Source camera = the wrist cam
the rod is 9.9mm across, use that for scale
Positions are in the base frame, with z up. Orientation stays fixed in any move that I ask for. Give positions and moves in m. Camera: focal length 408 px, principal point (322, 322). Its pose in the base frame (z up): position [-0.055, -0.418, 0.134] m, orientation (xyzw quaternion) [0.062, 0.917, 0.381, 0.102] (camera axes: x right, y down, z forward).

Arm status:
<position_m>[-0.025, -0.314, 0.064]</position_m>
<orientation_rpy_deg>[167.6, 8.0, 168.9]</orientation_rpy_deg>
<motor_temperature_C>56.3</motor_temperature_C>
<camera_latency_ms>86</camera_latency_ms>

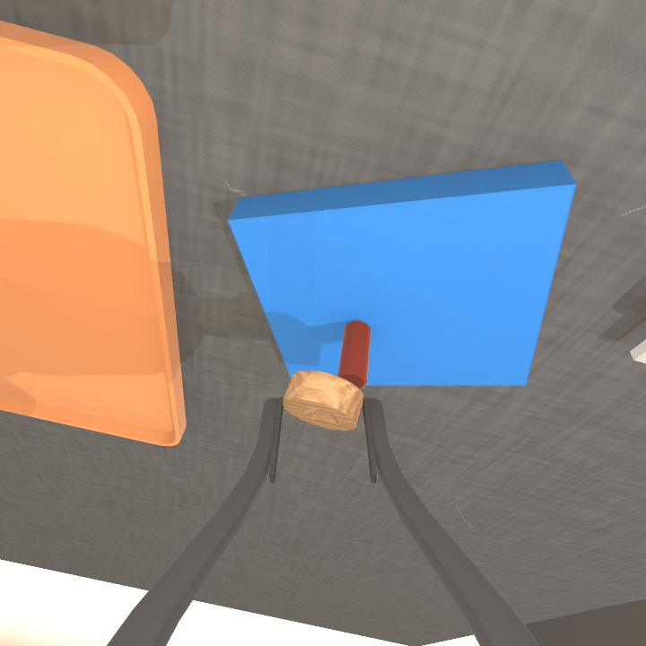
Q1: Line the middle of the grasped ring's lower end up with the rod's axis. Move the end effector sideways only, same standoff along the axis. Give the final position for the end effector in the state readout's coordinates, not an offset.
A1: [-0.032, -0.311, 0.064]
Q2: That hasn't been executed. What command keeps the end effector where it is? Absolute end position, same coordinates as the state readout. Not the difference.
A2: [-0.025, -0.314, 0.064]
